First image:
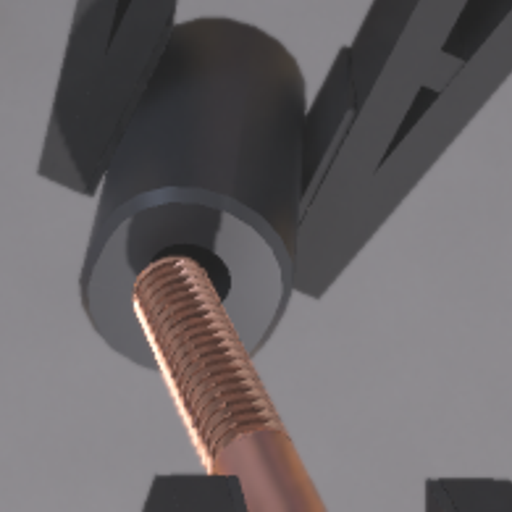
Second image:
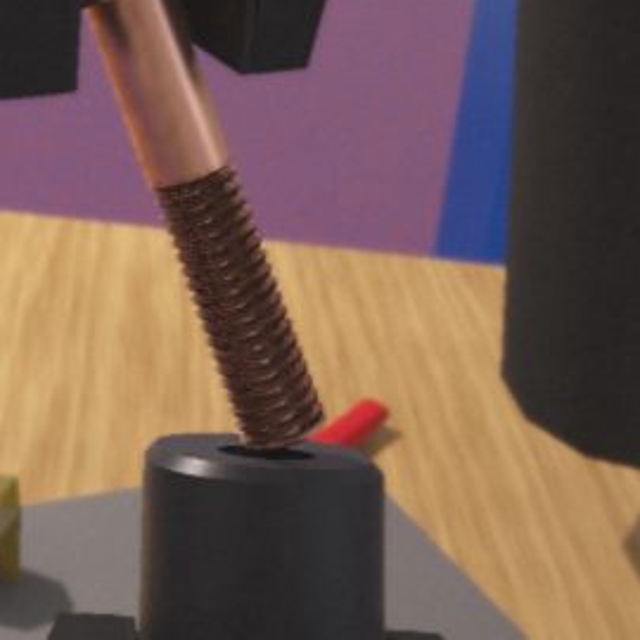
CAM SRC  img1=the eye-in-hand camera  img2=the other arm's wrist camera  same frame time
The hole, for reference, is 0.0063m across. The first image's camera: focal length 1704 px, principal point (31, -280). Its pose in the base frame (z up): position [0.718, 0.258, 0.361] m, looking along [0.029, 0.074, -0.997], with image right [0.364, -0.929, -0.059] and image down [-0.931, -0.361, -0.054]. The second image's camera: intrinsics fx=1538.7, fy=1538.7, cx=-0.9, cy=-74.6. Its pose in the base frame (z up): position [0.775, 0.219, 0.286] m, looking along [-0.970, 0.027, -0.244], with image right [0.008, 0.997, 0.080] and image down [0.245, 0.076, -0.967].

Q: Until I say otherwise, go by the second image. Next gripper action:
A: Swing the held fastener's back end 20° right and 14° farther from the camera, pivoting on its tip. Move the held fastener 1.2 mm left and 0.7 mm closer to the camera. Then guide it straight in.
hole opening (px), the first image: (189, 278)
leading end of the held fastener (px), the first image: (168, 286)
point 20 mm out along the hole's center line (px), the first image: (156, 482)
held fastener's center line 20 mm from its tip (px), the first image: (265, 488)
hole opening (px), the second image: (266, 452)
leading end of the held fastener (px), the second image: (285, 432)
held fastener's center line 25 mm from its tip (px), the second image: (154, 71)
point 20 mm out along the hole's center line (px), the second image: (270, 141)
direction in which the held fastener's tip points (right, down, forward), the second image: [0.34, 0.94, -0.03]
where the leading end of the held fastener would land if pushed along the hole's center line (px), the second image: (285, 452)
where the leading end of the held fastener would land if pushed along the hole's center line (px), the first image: (170, 276)
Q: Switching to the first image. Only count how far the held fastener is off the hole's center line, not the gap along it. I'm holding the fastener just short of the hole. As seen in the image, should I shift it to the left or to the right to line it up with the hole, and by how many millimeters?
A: To the right, 1.4 mm
